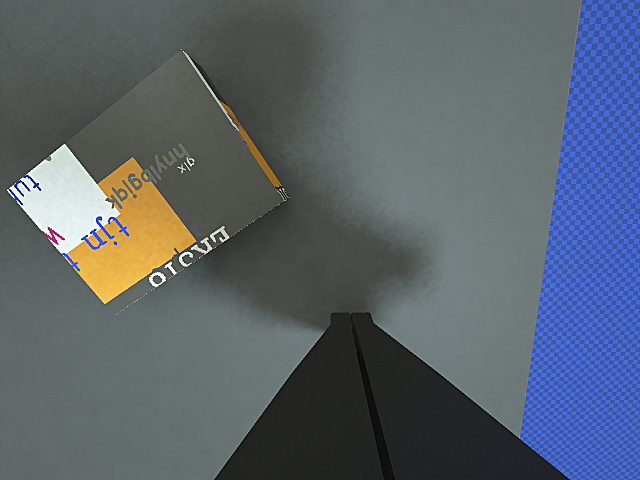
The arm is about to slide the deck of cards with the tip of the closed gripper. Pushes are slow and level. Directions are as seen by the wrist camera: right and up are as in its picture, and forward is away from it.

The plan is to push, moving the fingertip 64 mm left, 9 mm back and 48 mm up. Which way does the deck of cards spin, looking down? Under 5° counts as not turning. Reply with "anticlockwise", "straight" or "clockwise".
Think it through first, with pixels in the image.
The push goes from [350, 332] to [195, 221].
In the image, it goes mostly left.
The center of mass is at [157, 194].
The push's line passes through the center of mass.
Pushing left, through the center of mass, slides it with almost no turn.
Answer: straight
